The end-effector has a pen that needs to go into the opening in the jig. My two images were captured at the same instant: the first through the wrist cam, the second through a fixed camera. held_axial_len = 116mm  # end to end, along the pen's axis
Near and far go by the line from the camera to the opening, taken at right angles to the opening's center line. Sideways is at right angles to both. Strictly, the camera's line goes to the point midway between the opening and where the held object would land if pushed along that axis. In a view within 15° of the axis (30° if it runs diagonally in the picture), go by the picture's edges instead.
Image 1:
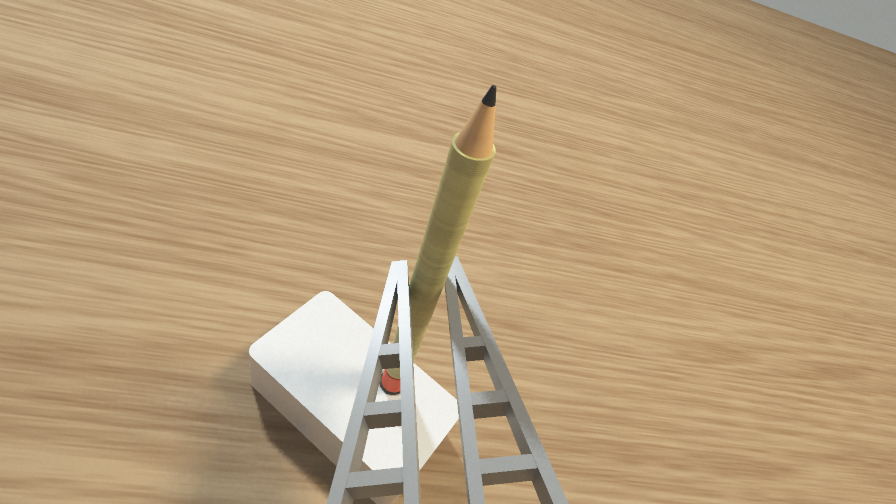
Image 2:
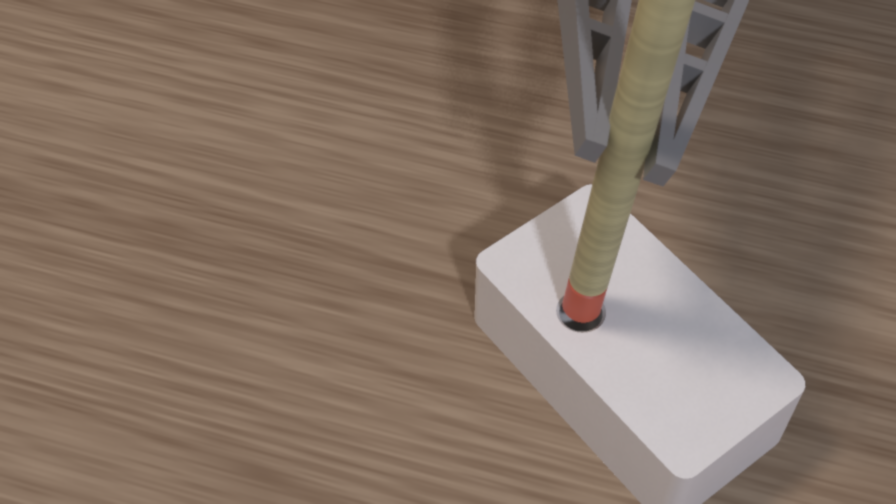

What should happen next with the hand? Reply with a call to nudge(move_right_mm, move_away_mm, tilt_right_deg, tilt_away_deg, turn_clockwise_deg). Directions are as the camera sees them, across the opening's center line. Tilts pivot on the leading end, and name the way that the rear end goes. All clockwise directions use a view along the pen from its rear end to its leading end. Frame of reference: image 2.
nudge(0.1, -0.5, -3, 0, 0)
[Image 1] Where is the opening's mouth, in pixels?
(392, 381)
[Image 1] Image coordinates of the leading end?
(393, 381)
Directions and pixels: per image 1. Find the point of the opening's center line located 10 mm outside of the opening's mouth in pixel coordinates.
(398, 368)
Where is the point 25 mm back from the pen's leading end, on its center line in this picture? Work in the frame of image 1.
(405, 347)
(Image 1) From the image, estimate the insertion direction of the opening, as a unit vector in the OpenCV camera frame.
[-0.29, 0.61, 0.74]
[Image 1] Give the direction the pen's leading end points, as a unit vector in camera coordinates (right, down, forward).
[-0.23, 0.62, 0.75]
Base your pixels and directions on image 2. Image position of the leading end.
(581, 308)
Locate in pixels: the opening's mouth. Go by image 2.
(581, 311)
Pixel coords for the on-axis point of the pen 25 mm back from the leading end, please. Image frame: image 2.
(599, 243)
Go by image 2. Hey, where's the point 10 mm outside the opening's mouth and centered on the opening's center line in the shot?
(585, 286)
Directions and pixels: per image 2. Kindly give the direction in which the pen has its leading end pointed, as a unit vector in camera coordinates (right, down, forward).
[-0.06, 0.56, 0.83]
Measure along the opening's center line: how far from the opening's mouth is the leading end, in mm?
0.6 mm
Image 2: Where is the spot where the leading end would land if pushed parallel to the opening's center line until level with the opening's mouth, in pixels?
(580, 309)
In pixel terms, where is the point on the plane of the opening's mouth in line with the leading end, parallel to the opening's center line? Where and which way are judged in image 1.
(393, 382)
